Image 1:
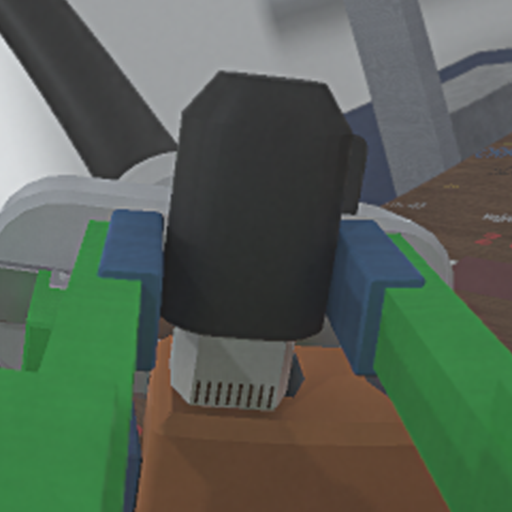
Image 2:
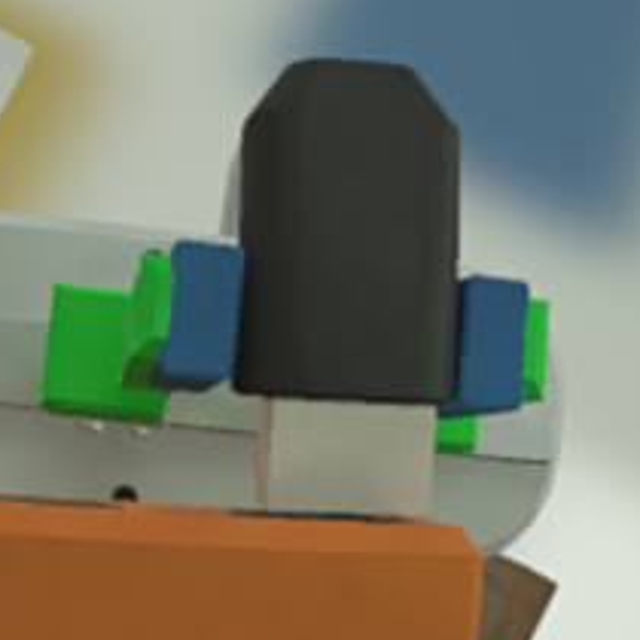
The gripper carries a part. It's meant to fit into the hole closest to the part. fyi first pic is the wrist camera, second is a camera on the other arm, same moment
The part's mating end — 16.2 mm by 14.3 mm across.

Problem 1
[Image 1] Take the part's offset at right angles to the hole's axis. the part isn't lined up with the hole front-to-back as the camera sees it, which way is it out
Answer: forward, toward the camera

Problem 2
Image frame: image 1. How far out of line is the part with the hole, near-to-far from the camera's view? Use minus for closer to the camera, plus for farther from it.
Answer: -7.3 mm

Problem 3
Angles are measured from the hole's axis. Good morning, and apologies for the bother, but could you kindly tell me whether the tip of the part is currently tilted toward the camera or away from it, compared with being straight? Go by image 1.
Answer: Toward

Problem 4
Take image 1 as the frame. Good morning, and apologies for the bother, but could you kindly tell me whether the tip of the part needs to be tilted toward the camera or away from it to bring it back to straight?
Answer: Away

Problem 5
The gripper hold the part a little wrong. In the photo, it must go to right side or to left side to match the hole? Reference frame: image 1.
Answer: Right side

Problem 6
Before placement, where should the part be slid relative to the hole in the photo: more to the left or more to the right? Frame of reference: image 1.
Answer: It should be slid more to the right.

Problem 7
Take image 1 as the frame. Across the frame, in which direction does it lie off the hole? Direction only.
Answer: left
